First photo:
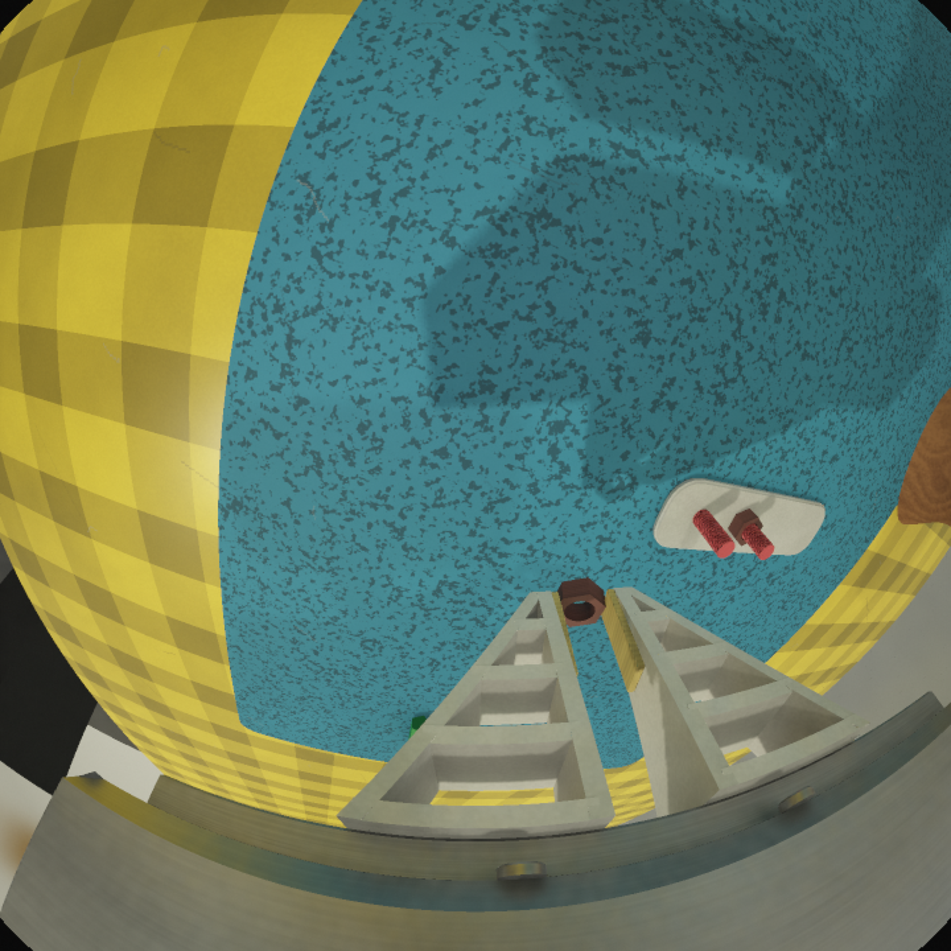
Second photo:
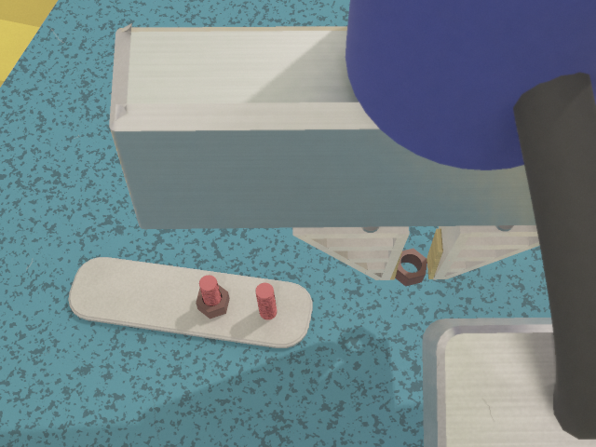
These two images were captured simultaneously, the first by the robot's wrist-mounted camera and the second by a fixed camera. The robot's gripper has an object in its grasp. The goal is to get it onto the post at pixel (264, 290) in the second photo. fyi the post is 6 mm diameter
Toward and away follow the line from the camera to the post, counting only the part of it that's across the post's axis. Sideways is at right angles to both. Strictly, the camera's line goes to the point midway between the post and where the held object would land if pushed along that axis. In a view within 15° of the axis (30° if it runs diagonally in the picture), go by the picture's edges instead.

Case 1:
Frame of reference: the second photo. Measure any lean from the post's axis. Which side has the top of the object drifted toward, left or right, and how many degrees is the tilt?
Right, 11°
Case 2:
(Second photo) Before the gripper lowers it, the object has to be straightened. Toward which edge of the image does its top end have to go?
Left
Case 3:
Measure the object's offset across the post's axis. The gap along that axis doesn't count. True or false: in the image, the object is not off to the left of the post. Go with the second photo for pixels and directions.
True
